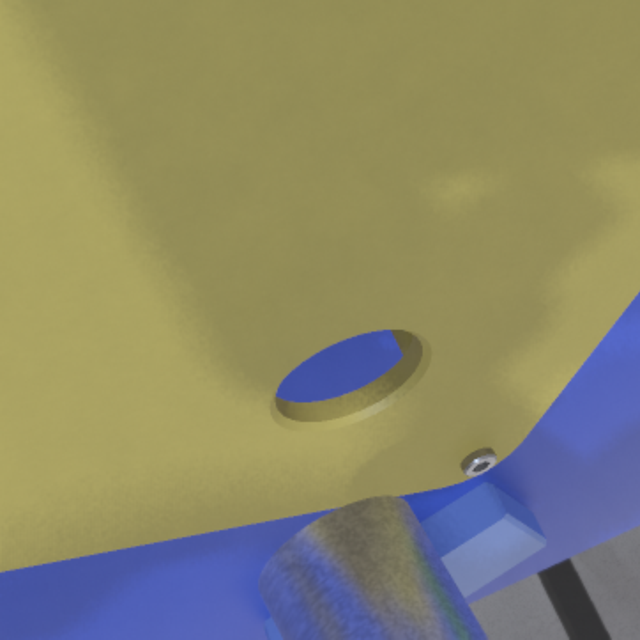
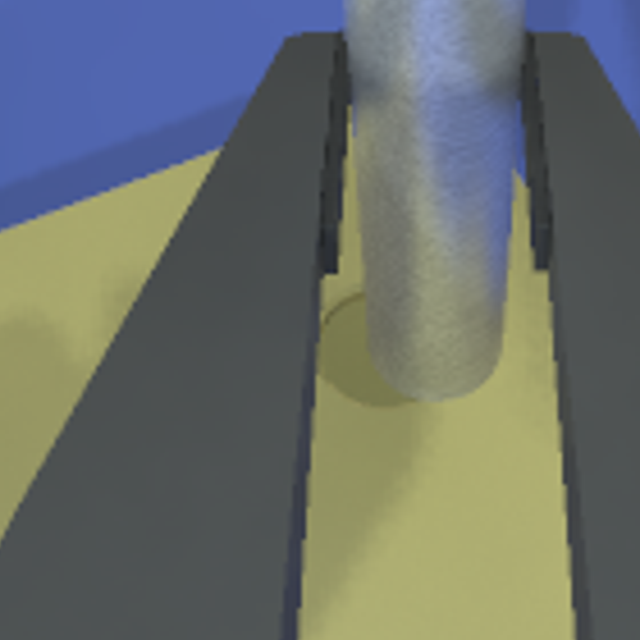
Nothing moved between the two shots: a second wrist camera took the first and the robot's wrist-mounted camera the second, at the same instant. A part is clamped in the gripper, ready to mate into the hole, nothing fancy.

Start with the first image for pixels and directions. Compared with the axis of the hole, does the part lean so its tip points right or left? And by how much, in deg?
5° left
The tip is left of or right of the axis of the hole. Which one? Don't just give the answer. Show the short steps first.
Tip at (337, 549), hole at (353, 382)
Gap along the axis ≈ 16.4 mm
Pushed straight in, it lands at (272, 392)
Its miss has a component of 78.4 px left
Scale that way ≈ 11.62 px/mm
Offset = 78.4 / 11.62 = 6.7 mm
=> left
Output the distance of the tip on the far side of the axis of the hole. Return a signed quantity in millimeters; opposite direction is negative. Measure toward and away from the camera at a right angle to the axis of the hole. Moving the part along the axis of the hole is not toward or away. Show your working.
The first image: tip at (337, 549), hole at (353, 382)
The second image: tip at (435, 340), hole at (383, 344)
Let g be the gap along the axis, d the offset away from the first image's camera, and s the offset to the right in the first image
s ≈ -6.8 mm
In the first image it looks 12.2 mm out along the axis: 0.87 g + 0.49 d + 0.02 s = 12.2
In the second image it looks 1.3 mm out along the axis: 0.42 g + 0.85 d + 0.31 s = 1.3
Solving: g = 16.5 mm, d = -4.2 mm
=> -4.2
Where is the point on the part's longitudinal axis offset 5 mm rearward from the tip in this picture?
(363, 597)
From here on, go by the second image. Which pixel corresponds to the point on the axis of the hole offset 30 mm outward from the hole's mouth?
(407, 212)
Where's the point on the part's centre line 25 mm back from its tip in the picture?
(435, 216)
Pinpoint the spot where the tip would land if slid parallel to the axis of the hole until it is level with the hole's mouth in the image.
(420, 404)
